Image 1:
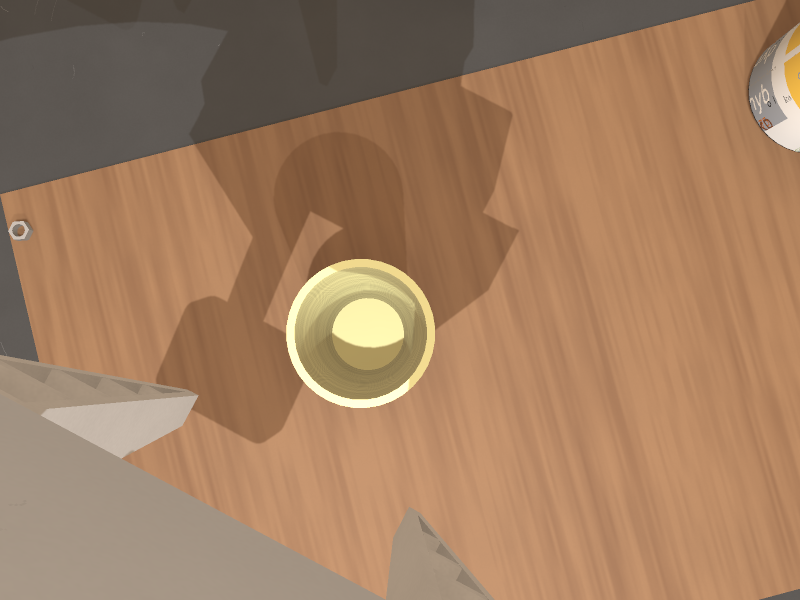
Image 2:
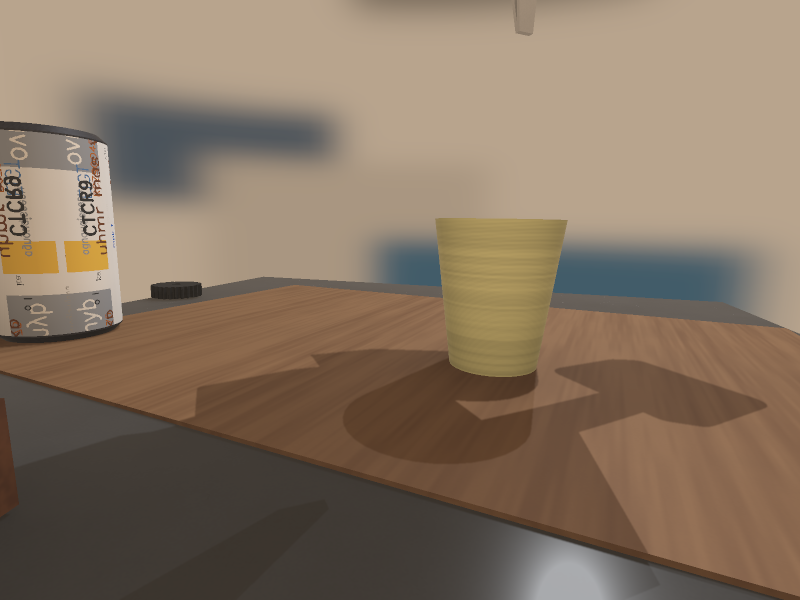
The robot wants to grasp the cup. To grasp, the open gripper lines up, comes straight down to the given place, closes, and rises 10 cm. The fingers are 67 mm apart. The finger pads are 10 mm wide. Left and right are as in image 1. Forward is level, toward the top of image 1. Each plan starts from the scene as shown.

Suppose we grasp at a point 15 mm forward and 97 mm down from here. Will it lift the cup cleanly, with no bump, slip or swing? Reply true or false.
false

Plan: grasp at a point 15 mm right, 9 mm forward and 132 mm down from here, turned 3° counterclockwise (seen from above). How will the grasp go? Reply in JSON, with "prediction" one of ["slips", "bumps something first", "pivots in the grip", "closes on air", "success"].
{"prediction": "bumps something first"}
